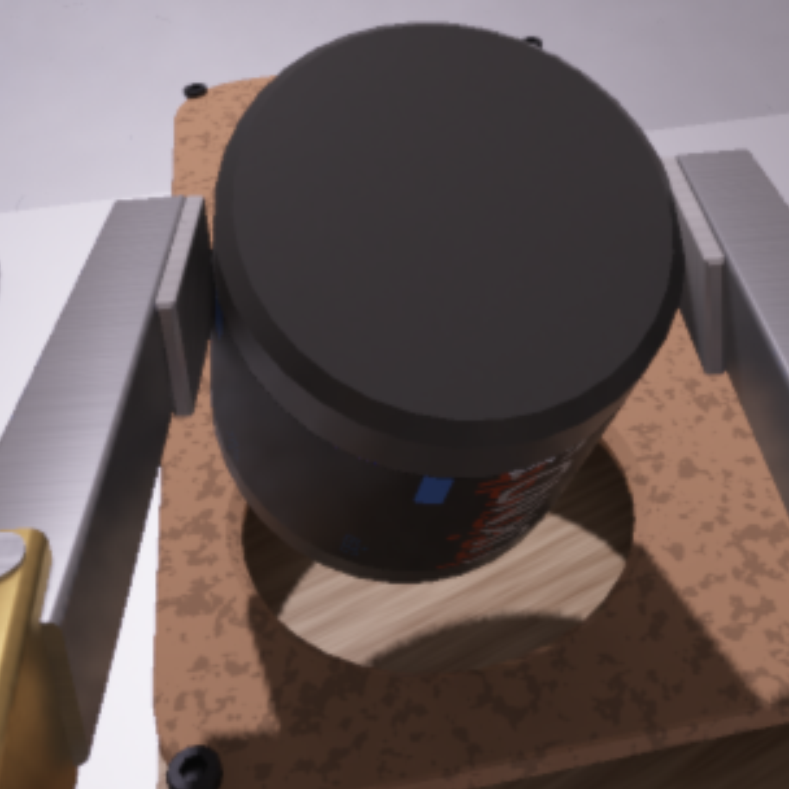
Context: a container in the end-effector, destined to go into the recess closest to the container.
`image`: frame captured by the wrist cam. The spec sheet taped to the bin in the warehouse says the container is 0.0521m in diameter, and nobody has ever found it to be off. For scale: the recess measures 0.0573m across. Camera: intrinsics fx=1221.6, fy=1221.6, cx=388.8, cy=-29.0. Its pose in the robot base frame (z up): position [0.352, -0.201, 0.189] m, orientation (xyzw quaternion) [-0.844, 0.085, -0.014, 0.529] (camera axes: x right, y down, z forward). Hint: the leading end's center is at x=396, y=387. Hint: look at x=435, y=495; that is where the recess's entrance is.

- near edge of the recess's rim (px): x=454, y=662
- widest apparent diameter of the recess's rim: 394 px
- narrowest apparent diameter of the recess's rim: 291 px
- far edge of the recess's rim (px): x=421, y=372
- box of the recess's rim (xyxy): [240, 372, 634, 663]
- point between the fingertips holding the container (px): x=434, y=226
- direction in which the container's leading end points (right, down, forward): [-0.12, 0.65, 0.75]
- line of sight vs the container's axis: 23°
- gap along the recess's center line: 19.7 mm
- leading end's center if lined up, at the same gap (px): x=425, y=383
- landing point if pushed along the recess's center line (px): x=407, y=499

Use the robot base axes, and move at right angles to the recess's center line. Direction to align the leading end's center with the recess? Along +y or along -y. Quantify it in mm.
-y, 0.1 mm

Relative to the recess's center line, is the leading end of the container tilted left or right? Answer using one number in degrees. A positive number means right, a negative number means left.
-10

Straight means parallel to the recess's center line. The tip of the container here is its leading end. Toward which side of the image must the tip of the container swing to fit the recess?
Right

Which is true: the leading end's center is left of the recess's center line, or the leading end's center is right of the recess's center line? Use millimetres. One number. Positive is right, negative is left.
-4.1

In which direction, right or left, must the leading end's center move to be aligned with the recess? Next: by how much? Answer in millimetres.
right, 4.1 mm

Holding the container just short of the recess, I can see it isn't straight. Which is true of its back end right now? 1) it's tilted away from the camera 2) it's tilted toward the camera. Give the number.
2

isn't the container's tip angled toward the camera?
no

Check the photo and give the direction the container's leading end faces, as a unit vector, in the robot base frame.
[-0.11, 0.41, -0.90]

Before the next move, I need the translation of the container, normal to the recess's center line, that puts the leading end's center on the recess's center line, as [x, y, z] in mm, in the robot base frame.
[4.1, -0.1, 0.0]

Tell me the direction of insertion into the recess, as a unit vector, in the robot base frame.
[0.00, -0.13, -0.99]
